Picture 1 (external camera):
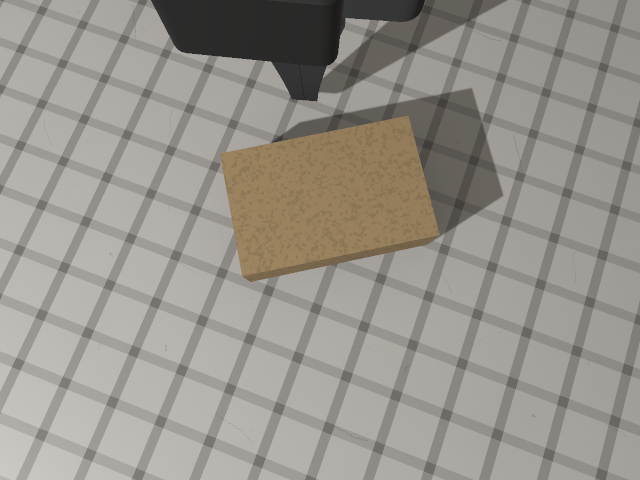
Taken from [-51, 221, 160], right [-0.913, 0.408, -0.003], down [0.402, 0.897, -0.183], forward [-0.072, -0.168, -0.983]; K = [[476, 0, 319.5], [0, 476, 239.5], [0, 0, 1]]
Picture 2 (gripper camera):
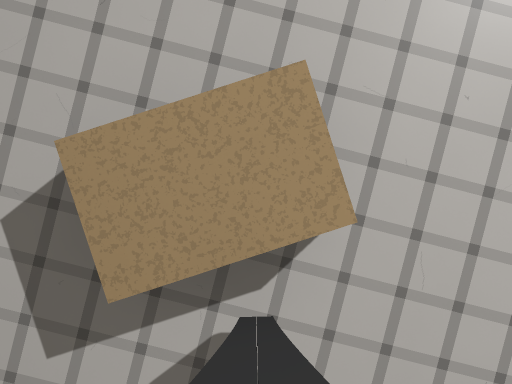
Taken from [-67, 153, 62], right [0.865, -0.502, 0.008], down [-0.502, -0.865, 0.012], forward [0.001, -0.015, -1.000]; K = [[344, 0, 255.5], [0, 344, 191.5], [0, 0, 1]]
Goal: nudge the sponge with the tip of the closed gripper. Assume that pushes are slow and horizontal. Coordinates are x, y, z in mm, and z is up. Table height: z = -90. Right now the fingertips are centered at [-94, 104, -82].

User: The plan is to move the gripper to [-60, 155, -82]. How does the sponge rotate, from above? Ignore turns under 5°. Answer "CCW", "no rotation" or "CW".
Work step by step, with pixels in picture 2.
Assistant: The push goes from [256, 320] to [265, 175].
In picture 2, it goes mostly up.
The center of mass is at [211, 182].
The push's line passes right of the center of mass.
Pushing up, right of the center of mass, turns it counterclockwise.
Answer: CCW
